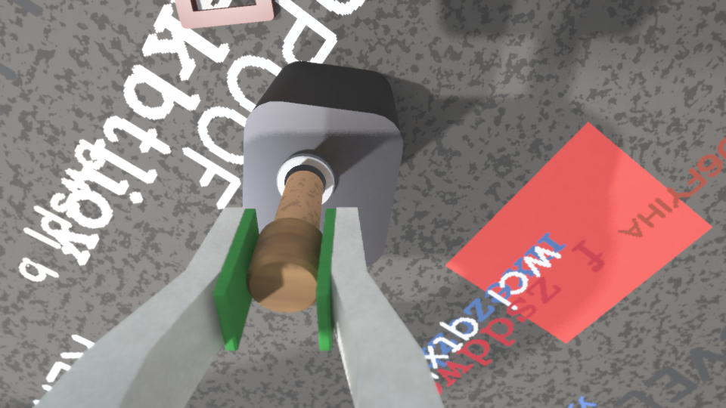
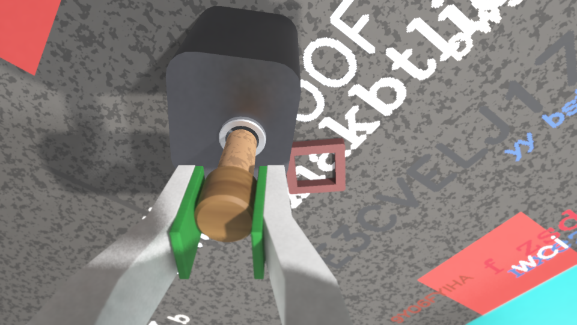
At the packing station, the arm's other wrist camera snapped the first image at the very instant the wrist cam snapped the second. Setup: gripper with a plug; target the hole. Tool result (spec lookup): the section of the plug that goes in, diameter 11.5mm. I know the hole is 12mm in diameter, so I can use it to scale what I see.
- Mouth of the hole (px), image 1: (305, 183)
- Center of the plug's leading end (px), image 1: (304, 186)
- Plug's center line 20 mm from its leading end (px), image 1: (296, 227)
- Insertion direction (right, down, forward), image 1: [0.00, -0.47, 0.88]
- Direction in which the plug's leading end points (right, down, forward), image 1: [0.00, -0.54, 0.84]
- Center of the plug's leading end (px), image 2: (241, 142)
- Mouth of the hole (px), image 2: (242, 140)
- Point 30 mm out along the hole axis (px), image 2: (232, 196)
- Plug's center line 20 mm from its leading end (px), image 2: (234, 174)
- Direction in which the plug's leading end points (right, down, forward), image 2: [0.00, -0.54, 0.84]
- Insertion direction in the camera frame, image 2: [0.00, -0.60, 0.80]
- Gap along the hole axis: 1.7 mm
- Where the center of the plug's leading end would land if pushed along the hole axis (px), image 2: (242, 140)
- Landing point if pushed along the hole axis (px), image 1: (305, 184)
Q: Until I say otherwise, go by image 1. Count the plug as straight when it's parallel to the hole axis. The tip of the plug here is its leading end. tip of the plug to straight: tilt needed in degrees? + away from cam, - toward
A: +4°
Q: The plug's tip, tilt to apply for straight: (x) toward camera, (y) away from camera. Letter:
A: y
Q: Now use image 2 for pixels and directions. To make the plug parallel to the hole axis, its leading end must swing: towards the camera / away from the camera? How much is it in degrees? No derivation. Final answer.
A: 4 degrees towards
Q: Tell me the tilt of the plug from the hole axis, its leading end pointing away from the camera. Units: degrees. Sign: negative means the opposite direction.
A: 4
